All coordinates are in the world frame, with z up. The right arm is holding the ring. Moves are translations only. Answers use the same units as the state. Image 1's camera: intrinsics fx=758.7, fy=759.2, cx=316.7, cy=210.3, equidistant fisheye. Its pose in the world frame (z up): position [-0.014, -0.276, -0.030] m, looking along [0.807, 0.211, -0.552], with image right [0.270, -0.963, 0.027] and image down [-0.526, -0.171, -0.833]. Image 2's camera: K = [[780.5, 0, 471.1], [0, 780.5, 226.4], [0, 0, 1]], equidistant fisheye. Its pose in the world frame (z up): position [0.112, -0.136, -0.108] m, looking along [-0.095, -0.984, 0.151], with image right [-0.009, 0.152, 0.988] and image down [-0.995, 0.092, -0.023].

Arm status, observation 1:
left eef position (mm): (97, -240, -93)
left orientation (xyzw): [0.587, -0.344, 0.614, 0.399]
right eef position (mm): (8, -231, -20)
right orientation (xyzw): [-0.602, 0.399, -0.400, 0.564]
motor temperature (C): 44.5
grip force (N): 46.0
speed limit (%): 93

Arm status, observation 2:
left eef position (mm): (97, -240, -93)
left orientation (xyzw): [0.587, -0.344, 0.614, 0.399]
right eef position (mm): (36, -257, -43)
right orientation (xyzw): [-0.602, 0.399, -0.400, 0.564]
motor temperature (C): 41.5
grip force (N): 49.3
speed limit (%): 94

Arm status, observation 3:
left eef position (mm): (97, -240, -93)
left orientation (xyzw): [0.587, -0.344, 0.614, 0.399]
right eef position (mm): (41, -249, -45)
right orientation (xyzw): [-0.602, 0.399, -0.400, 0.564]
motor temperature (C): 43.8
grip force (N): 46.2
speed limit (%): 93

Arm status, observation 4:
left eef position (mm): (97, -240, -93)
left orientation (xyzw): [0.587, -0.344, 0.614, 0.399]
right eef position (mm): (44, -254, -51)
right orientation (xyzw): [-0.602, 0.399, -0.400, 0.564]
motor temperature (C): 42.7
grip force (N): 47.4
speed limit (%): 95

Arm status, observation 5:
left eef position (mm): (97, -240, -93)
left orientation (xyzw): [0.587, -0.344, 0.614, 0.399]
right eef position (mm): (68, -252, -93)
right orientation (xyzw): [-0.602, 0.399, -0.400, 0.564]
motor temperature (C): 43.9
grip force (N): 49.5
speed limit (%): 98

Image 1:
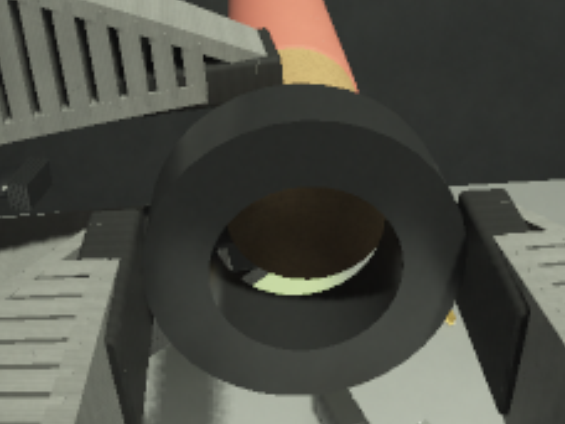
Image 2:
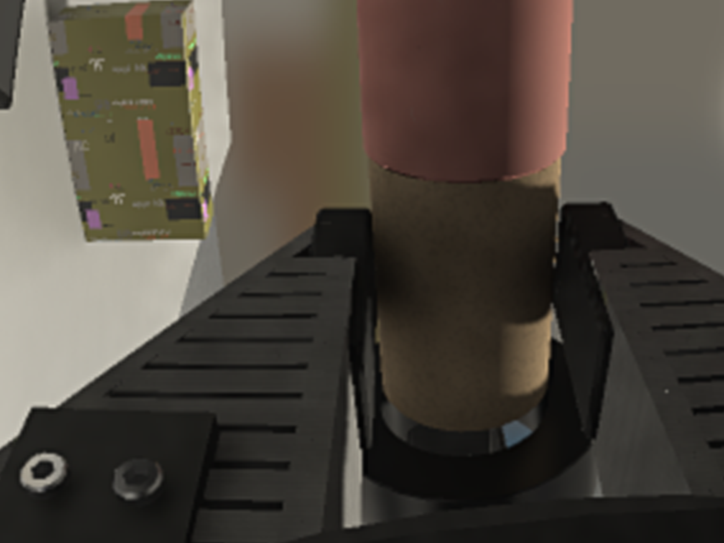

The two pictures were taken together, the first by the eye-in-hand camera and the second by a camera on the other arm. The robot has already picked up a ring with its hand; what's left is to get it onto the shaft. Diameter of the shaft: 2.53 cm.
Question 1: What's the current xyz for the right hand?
(68, -252, -93)
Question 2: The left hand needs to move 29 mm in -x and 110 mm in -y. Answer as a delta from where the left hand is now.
(-29, -110, 0)
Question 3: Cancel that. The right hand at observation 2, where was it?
(36, -257, -43)
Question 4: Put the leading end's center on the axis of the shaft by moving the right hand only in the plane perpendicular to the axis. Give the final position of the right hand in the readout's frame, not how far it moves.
(69, -254, -93)
